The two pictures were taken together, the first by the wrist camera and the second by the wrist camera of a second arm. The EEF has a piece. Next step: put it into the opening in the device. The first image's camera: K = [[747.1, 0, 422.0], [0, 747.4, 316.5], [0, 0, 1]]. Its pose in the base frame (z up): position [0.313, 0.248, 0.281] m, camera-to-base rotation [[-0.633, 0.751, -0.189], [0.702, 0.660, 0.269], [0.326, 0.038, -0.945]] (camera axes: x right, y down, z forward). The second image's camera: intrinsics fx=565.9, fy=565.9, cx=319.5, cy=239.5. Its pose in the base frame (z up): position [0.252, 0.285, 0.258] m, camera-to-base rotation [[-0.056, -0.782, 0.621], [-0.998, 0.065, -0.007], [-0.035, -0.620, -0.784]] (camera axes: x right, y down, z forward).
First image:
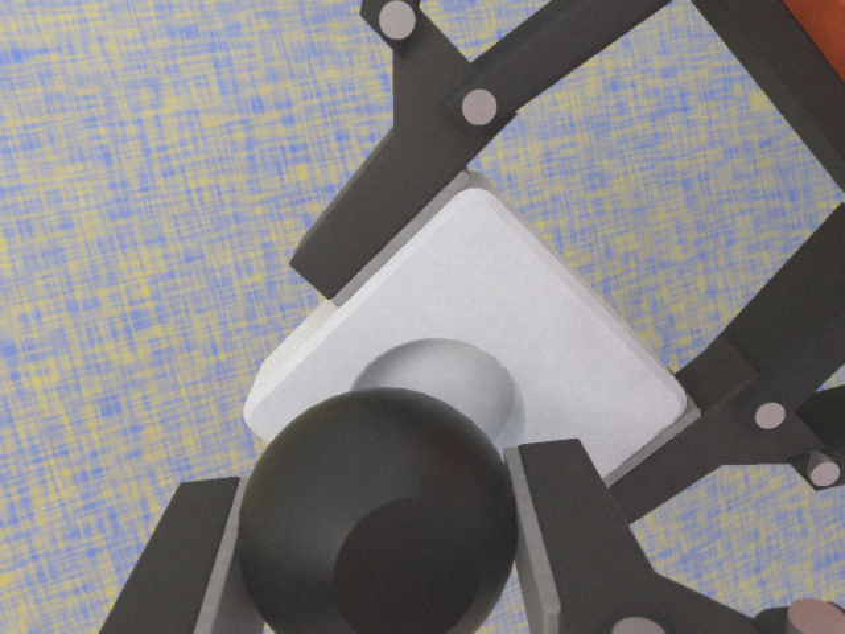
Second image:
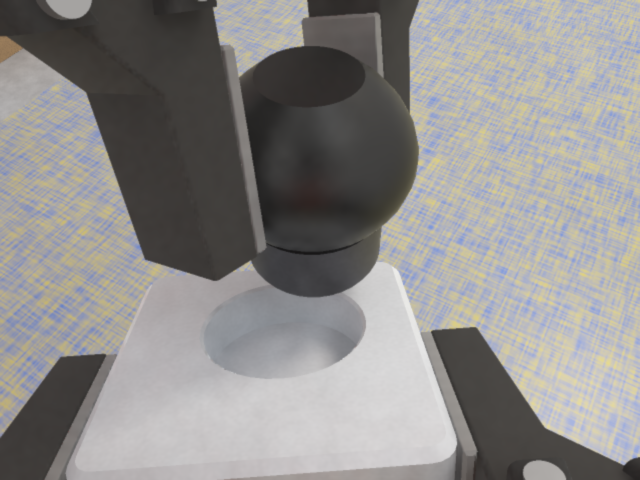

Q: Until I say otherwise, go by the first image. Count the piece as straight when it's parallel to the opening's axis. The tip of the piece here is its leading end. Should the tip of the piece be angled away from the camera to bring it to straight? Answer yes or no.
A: no
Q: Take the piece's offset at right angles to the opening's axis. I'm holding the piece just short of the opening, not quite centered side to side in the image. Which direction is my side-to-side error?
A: Leftward.
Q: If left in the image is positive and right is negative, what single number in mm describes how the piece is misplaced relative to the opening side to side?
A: +13 mm
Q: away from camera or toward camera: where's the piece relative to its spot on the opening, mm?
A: away from camera, 5 mm
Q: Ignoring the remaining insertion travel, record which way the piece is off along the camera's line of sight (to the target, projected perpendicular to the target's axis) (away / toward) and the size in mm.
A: Away, 5 mm
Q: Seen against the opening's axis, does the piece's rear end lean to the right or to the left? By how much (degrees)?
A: 13.6° right
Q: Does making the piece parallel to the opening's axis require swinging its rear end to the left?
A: Yes
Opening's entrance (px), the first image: (434, 422)
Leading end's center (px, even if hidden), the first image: (348, 475)
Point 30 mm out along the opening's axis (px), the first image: (442, 545)
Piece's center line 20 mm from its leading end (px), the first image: (376, 519)
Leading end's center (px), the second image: (314, 247)
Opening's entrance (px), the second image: (283, 324)
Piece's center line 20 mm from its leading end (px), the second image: (311, 165)
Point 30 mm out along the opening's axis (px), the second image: (266, 158)
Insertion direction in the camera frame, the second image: [0.06, 0.90, 0.44]
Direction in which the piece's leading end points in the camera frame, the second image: [0.01, 0.67, 0.74]
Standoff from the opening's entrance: 8 mm
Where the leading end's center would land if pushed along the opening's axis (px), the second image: (316, 286)
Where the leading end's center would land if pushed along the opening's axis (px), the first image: (352, 445)
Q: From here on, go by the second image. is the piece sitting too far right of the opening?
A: yes
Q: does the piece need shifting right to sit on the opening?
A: no
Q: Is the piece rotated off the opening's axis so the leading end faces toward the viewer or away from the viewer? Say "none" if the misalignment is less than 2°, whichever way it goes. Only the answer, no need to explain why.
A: Away
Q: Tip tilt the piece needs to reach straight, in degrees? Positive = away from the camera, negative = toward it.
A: -22.1°
